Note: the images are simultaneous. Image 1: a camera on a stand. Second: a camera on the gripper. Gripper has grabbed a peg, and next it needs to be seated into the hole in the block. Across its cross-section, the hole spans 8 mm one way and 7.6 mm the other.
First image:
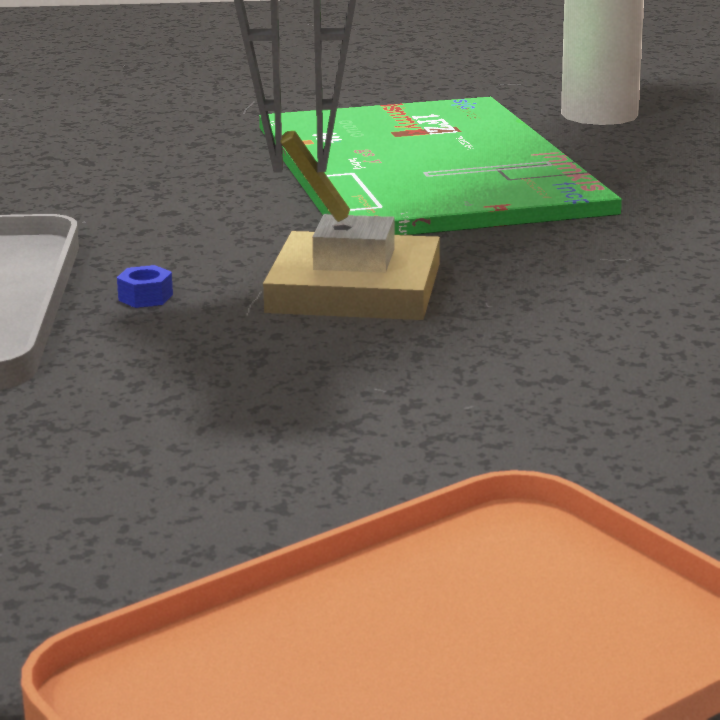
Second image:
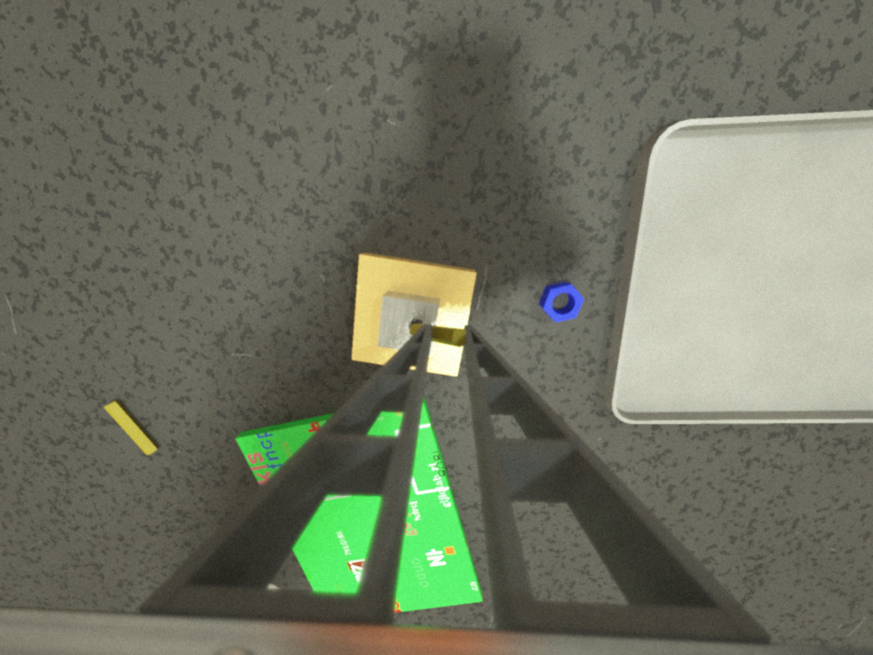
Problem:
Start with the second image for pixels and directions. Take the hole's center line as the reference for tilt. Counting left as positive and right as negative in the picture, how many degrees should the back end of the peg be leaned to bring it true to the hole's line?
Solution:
24°
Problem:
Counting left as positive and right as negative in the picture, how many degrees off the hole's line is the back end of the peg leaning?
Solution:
-24°
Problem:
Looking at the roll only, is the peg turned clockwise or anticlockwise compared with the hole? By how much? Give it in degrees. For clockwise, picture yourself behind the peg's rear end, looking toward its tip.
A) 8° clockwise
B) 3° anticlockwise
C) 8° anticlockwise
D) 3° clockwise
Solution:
C
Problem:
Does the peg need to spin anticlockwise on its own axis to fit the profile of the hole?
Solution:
no
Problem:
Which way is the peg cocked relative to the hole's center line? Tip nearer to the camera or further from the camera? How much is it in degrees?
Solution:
further, 23°
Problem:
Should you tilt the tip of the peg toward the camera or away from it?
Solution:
toward
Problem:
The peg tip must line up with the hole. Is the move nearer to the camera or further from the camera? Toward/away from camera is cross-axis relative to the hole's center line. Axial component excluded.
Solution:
nearer
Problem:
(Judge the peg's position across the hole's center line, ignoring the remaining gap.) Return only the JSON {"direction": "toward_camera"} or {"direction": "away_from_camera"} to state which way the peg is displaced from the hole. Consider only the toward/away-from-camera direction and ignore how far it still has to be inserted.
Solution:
{"direction": "away_from_camera"}
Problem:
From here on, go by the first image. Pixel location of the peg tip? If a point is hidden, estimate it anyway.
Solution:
(343, 216)
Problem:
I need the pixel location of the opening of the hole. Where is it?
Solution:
(342, 226)
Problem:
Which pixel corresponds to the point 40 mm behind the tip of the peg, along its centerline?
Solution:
(290, 142)
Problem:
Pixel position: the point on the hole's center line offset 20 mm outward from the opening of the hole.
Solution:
(341, 179)
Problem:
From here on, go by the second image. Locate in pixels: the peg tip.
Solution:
(415, 330)
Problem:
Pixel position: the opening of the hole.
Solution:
(416, 325)
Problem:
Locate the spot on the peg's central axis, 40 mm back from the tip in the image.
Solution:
(456, 337)
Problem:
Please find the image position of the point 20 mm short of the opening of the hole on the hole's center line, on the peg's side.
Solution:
(412, 339)
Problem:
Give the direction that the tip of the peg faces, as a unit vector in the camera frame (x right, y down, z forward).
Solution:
[-0.46, -0.06, 0.88]
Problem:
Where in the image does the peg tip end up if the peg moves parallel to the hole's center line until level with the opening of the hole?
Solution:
(416, 327)
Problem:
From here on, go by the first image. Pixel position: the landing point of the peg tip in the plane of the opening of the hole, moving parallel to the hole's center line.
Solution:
(343, 226)
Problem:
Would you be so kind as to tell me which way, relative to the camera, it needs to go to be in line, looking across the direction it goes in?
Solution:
Toward the camera
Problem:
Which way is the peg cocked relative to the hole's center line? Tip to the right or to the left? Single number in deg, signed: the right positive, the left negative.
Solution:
30
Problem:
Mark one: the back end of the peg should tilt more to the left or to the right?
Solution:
right
